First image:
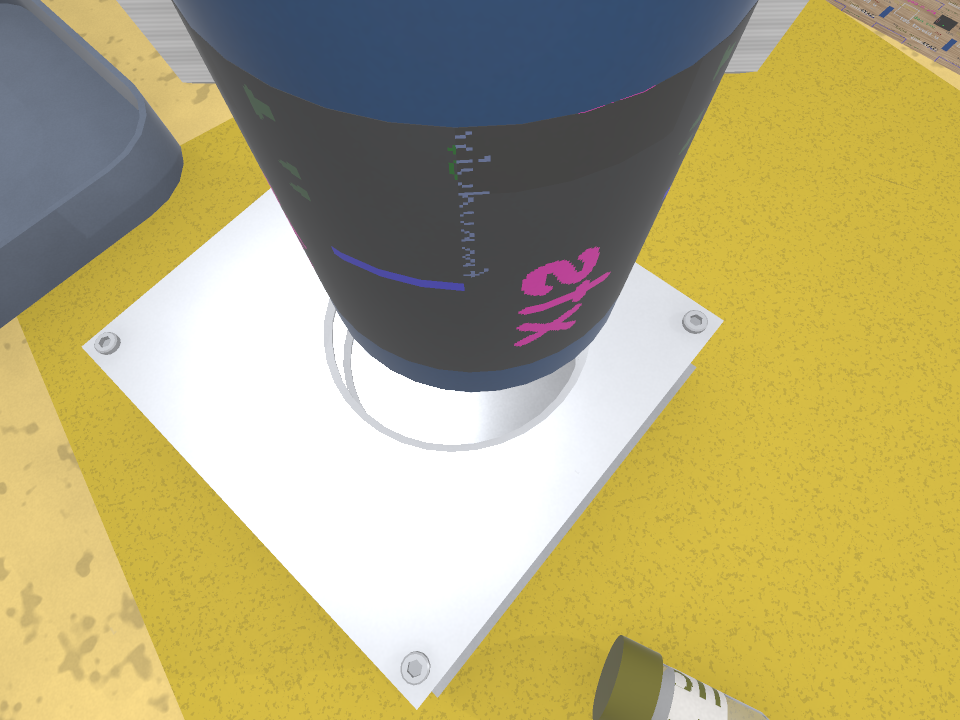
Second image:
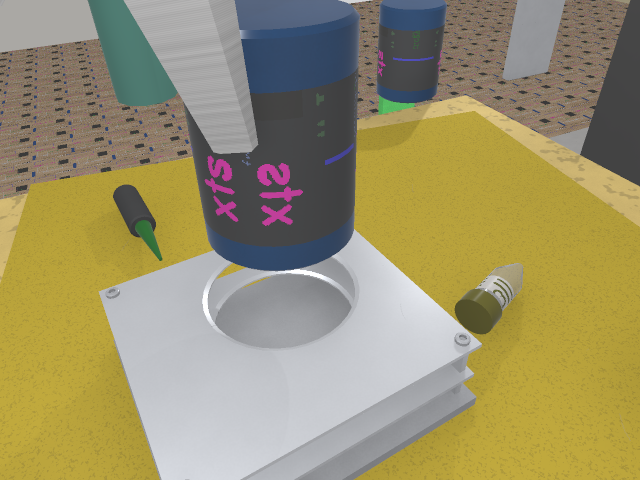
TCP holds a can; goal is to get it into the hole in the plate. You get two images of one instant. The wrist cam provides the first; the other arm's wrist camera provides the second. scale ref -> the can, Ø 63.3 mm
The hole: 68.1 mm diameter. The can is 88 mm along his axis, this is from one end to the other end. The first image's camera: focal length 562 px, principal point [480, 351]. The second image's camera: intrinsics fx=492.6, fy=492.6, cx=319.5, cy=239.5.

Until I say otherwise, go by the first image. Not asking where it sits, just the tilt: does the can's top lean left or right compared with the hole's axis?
Right
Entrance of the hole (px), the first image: [456, 318]
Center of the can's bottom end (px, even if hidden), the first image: [474, 257]
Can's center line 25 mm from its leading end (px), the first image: [473, 182]
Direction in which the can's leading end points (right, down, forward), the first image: [0.00, 0.38, 0.92]
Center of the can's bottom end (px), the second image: [281, 228]
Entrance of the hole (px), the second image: [281, 289]
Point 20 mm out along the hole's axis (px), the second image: [277, 256]
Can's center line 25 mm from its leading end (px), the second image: [277, 177]
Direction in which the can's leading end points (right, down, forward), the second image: [0.02, 0.82, 0.57]
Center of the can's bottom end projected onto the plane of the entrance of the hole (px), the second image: [286, 279]
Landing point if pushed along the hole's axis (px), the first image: [481, 317]

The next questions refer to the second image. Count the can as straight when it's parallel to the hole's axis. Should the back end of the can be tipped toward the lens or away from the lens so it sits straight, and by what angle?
Toward the lens, 2.5°

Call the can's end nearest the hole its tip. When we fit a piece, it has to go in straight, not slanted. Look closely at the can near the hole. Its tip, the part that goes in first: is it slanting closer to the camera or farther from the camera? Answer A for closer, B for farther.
A

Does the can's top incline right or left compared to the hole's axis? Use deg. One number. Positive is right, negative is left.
+1.1
